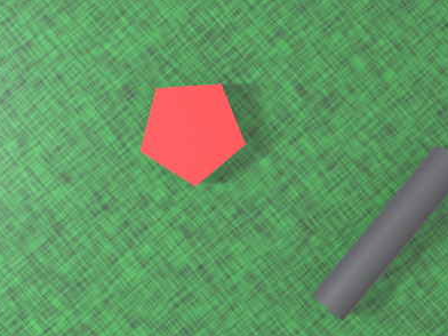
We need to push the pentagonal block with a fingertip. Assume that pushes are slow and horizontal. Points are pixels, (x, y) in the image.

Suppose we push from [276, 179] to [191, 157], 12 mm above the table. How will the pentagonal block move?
It slides, and turns clockwise by about 25° (seen from above).
